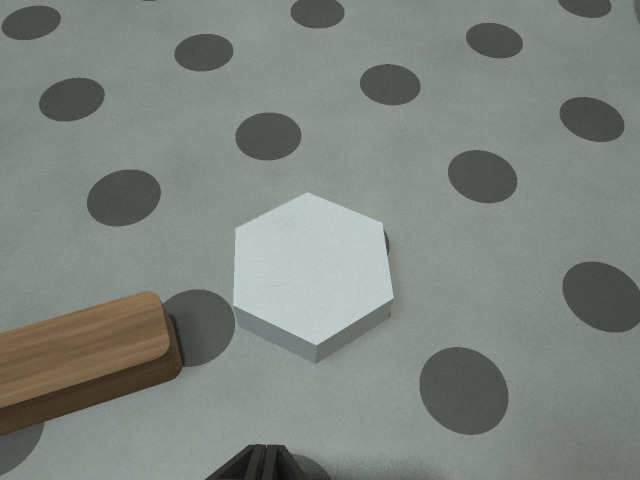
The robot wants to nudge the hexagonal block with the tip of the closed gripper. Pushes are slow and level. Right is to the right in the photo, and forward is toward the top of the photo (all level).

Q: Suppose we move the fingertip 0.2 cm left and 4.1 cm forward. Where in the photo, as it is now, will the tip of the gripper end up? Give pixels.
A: [268, 308]

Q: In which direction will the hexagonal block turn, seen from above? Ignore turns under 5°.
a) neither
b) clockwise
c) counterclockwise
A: b

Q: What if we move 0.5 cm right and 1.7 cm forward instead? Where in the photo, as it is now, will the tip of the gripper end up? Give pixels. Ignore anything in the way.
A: [289, 395]

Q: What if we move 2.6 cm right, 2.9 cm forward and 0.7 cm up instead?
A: [373, 340]
